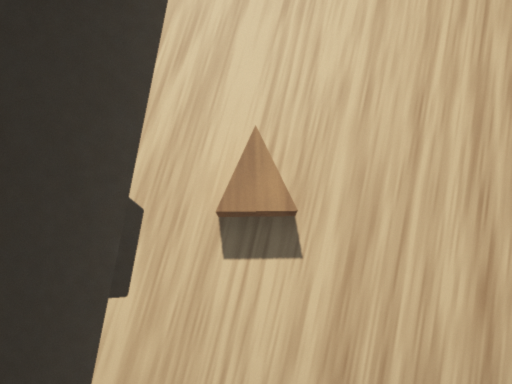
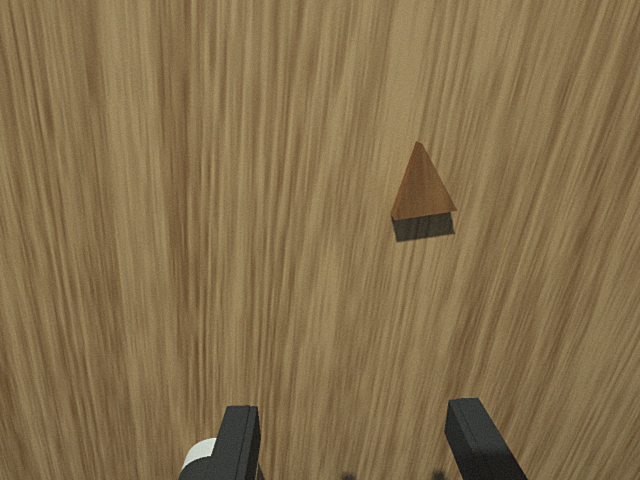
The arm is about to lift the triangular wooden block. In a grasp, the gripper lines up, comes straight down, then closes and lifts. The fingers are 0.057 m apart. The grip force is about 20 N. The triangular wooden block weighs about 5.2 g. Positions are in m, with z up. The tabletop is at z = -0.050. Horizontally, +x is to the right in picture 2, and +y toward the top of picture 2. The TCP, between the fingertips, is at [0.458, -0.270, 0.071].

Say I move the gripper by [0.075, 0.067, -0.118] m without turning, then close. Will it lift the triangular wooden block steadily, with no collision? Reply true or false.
false

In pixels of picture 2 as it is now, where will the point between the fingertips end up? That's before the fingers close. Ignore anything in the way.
[472, 146]

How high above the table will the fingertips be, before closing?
0.004 m

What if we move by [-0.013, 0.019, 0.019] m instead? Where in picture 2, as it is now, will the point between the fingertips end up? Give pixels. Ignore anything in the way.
[308, 423]

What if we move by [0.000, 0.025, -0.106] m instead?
[334, 226]

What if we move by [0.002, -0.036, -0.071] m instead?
[340, 358]

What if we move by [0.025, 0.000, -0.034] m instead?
[408, 347]

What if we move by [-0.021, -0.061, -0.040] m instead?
[294, 448]

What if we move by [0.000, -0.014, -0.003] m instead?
[350, 443]

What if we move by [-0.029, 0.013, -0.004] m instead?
[257, 376]
